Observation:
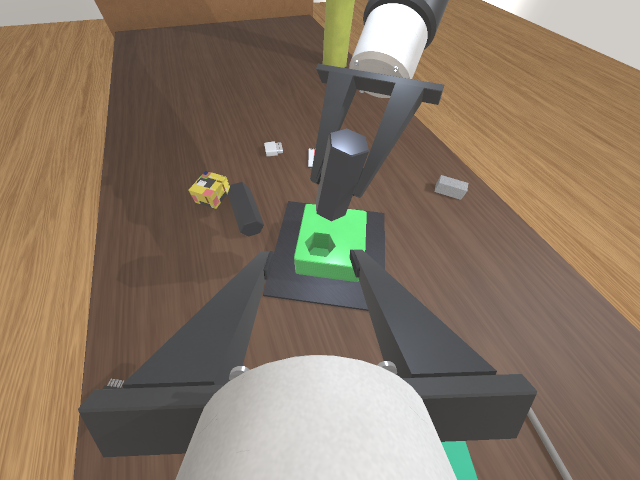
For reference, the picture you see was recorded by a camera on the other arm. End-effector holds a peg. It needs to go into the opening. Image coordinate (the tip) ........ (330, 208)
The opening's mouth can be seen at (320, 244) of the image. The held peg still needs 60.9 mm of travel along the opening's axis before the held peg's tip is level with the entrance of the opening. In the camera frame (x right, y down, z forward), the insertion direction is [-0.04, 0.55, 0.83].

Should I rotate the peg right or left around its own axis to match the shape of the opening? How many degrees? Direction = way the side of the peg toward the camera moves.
right, 20°

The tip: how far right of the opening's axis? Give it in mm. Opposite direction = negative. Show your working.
Tip at (330, 208), opening at (320, 244)
Gap along the axis ≈ 60.9 mm
Pushed straight in, it lands at (326, 240)
Its miss has a component of 6.2 px right
Scale that way ≈ 0.81 px/mm
Offset = 6.2 / 0.81 = 7.7 mm
=> 7.7

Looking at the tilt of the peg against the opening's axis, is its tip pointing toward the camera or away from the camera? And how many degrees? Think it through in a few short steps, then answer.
If it were straight, the peg would be seen about 41° from end-on
It's seen about 41° from end-on
Its upper end leans 41 - 41 = 0°
=> 0°

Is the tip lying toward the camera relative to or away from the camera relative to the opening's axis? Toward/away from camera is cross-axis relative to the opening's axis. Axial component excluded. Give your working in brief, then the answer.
Tip at (330, 208), opening at (320, 244)
Gap along the axis ≈ 60.9 mm
Pushed straight in, it lands at (326, 240)
Its miss has a component of 3.9 px away from the camera
Scale that way ≈ 0.68 px/mm
Offset = 3.9 / 0.68 = 5.7 mm
=> away
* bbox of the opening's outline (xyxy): [305, 232, 335, 256]
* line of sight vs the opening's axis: 33°
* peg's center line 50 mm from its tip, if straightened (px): (334, 170)
